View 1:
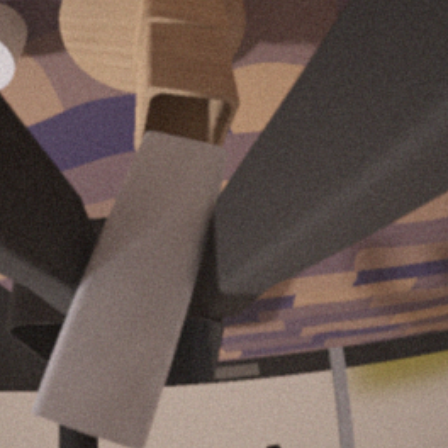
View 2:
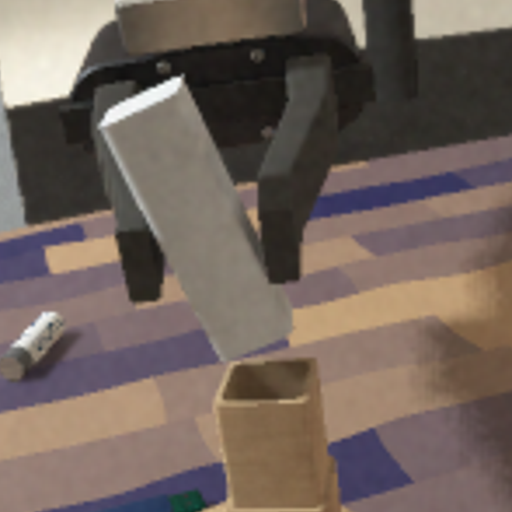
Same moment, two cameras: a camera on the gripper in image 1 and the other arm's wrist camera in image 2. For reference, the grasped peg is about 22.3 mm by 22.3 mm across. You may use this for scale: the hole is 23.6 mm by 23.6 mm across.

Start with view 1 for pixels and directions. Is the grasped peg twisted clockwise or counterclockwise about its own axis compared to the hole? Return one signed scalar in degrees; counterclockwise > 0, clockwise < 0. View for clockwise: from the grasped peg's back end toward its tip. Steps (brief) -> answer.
Across its tip, its midline runs from (144, 157) to (223, 175)
Matched to the hole, that would run from (145, 152) to (222, 179)
So it's rolled about 10° counterclockwise
=> 10
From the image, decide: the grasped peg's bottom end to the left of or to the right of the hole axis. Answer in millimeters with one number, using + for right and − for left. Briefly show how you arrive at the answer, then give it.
Tip at (183, 166), hole at (184, 126)
Gap along the axis ≈ 15.7 mm
Pushed straight in, it lands at (181, 125)
Its miss has a component of 3.4 px left
Scale that way ≈ 3.4 px/mm
Offset = 3.4 / 3.4 = 1.0 mm
=> -1.0
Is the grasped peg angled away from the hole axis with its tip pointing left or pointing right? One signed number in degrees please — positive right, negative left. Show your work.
Tip at (183, 166)
50 mm back along its center line: (123, 338)
If it were straight, that would be at (193, 347)
The difference has a component of 69.7 px left
At about 4.58 px/mm, that's 69.7 / 4.58 = 15.2 mm
Its back end leans asin(15.2 / 50) = 18° that way, so its tip points right
=> 18
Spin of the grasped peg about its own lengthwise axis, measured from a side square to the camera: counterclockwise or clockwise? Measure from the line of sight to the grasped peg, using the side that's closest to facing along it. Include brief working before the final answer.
Across its tip, its midline runs from (144, 157) to (223, 175)
Square to the camera, that would run from (145, 152) to (222, 179)
So it's rolled about 10° counterclockwise
=> counterclockwise
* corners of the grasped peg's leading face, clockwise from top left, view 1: (143, 129), (228, 148), (219, 199), (146, 181)
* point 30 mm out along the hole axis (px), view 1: (190, 209)
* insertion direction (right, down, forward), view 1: [-0.02, -0.90, 0.44]
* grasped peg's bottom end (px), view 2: (256, 331)
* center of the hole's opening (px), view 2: (266, 380)
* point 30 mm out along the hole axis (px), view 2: (253, 284)
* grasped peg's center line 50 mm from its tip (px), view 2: (178, 175)
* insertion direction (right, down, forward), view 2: [0.08, 0.92, 0.39]
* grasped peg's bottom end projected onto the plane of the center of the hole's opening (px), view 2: (263, 381)
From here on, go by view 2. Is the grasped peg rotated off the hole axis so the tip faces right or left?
right
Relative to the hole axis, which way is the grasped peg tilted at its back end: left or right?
left
